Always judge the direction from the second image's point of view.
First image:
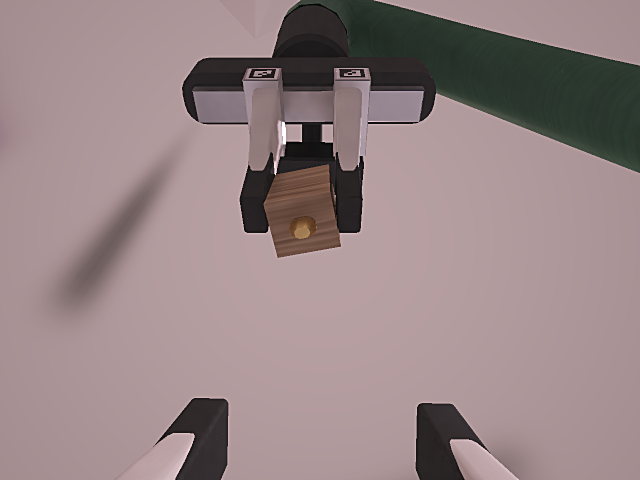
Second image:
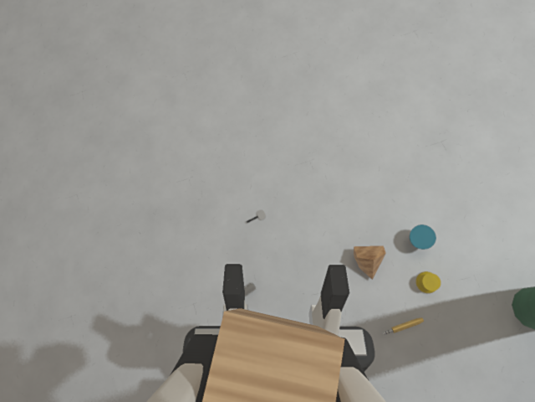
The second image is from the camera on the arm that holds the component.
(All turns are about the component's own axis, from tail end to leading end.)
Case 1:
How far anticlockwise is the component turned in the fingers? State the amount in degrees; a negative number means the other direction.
-11
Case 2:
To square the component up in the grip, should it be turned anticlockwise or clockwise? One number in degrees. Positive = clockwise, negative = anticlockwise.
-11
